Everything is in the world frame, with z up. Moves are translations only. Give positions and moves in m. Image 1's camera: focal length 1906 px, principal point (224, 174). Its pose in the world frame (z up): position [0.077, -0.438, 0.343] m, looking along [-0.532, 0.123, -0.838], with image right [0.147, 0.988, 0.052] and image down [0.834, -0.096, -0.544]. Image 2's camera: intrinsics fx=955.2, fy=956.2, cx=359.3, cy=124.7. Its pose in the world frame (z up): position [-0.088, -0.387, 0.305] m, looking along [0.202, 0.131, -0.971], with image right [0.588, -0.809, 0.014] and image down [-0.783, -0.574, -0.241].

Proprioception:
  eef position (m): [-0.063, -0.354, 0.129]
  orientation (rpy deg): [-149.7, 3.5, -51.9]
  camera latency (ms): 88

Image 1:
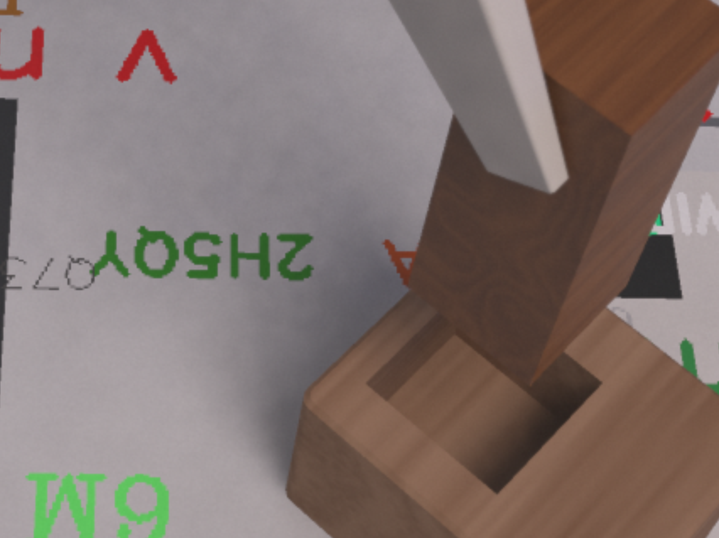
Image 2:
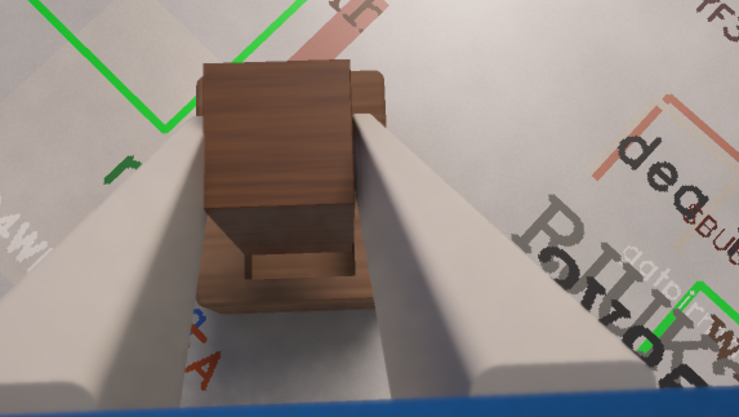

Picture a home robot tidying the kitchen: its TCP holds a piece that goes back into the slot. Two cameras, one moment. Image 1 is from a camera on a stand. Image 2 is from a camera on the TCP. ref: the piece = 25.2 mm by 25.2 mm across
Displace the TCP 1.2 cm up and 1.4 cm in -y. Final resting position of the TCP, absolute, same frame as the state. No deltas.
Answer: [-0.063, -0.368, 0.141]
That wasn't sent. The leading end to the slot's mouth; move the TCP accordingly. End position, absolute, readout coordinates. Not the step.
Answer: [-0.064, -0.353, 0.093]
